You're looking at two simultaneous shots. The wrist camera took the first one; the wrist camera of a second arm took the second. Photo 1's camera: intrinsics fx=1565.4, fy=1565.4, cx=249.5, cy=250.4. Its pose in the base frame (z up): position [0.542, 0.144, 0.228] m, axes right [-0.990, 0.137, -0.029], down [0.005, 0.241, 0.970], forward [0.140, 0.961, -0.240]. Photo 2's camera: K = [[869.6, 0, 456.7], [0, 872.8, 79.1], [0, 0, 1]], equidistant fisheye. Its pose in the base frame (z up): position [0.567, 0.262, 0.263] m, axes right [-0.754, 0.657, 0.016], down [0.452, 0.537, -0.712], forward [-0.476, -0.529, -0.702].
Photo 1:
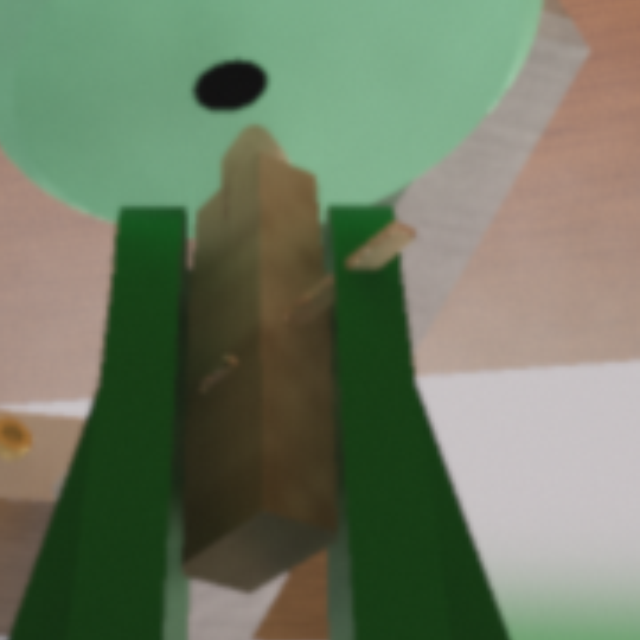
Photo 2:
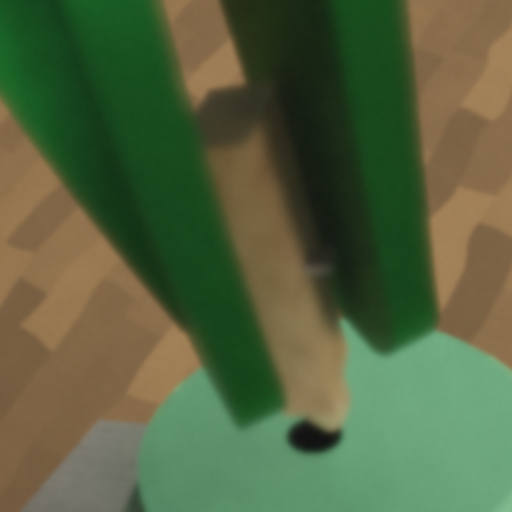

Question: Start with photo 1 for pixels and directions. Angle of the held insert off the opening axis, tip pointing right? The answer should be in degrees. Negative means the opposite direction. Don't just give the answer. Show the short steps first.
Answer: Tip at (254, 134)
20 mm back along its center line: (256, 417)
If it were straight, that would be at (326, 409)
The difference has a component of 70.5 px left
At about 18.4 px/mm, that's 70.5 / 18.4 = 3.8 mm
Its rear end leans asin(3.8 / 20) = 11° that way, so its tip points right
Answer: 11
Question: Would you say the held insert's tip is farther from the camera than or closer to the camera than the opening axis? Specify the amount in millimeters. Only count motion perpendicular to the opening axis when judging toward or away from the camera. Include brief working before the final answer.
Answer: Photo 1: tip at (254, 134), opening at (230, 86)
Photo 2: tip at (332, 421), opening at (314, 435)
Let g be the gap along the axis, d the offset away from photo 1's camera, and s the offset to the right in photo 1
s ≈ 0.7 mm
In photo 1 it looks 3.2 mm out along the axis: 0.75 g + 0.66 d = 3.2
In photo 2 it looks 0.9 mm out along the axis: 0.75 g - 0.59 d + 0.31 s = 0.9
Solving: g = 2.5 mm, d = 2.0 mm
Answer: 2.0 mm farther
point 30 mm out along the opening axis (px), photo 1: (341, 519)
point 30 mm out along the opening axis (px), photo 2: (278, 93)
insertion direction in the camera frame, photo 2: [0.01, 0.95, 0.33]
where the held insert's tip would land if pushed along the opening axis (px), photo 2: (335, 444)
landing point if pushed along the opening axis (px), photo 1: (247, 104)
